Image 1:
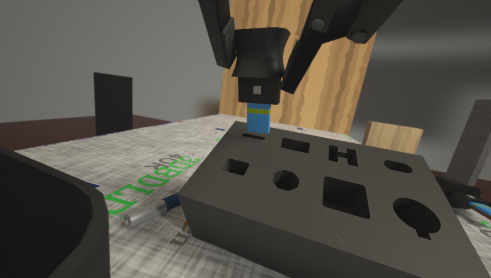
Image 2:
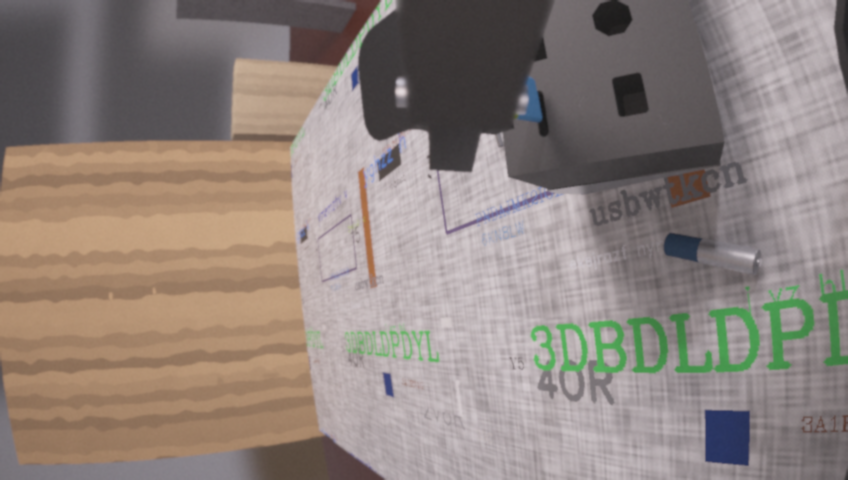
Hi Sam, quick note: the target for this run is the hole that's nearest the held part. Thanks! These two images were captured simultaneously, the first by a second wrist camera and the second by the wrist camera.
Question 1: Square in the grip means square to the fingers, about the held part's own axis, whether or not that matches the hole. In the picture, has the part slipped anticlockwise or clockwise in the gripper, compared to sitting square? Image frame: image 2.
clockwise
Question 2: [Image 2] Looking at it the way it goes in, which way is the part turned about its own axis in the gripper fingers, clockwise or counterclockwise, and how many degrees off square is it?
5° clockwise
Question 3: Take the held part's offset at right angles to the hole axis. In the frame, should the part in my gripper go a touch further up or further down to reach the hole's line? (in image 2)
down
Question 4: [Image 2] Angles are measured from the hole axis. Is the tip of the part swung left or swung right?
It's swung right.
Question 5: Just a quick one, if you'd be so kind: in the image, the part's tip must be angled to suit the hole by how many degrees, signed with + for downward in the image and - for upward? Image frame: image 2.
+6°
